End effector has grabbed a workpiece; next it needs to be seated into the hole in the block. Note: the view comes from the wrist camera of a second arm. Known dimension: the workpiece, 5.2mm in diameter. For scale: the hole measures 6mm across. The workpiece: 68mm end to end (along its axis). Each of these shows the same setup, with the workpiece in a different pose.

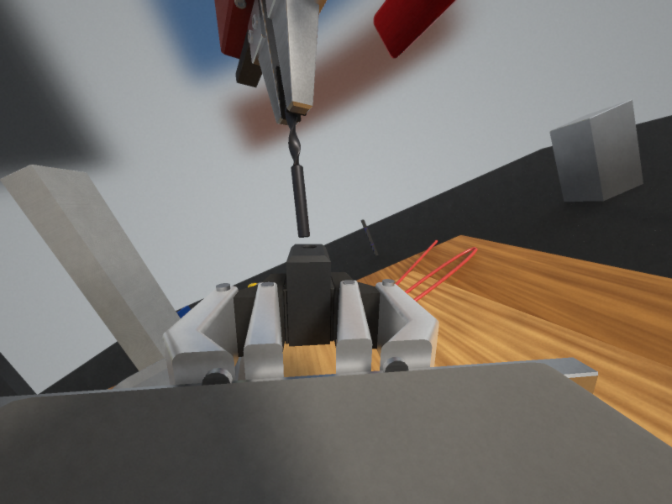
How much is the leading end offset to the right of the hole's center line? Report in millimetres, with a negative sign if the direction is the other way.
-1.9
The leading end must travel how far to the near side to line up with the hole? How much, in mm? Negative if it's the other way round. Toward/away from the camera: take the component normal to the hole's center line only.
1.5
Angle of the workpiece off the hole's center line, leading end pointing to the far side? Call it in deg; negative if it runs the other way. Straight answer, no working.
-10
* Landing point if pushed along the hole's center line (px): (304, 245)
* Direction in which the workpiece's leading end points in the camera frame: [0.10, 0.99, 0.08]
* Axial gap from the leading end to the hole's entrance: 3.8 mm

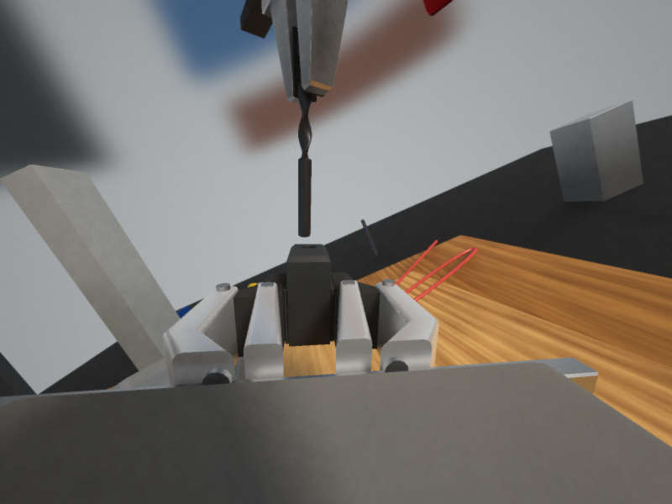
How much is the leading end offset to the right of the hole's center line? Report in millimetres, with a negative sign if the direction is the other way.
-1.8
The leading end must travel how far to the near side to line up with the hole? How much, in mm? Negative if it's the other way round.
-1.4
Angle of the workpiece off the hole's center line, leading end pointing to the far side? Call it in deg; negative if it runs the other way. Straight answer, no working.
5
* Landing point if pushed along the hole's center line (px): (304, 247)
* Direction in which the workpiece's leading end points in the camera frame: [-0.04, 0.95, 0.31]
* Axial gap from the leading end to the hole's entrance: 4.9 mm
